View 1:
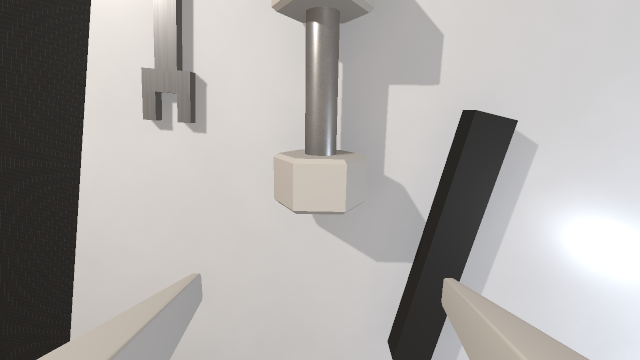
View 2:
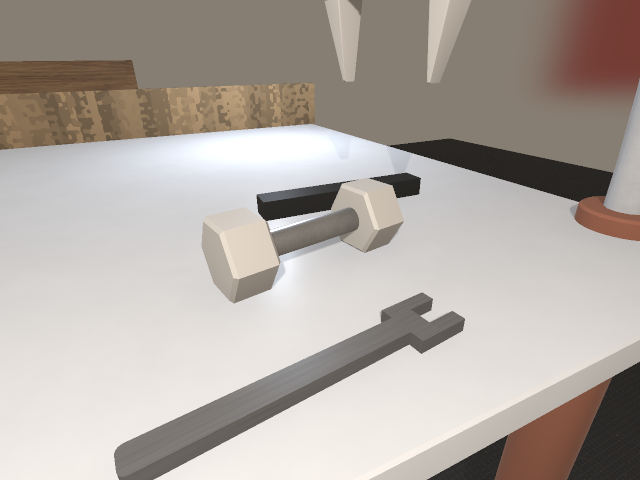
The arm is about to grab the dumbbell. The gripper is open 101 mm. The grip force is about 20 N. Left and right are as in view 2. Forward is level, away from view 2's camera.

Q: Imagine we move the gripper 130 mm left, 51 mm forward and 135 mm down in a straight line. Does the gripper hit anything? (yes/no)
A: no
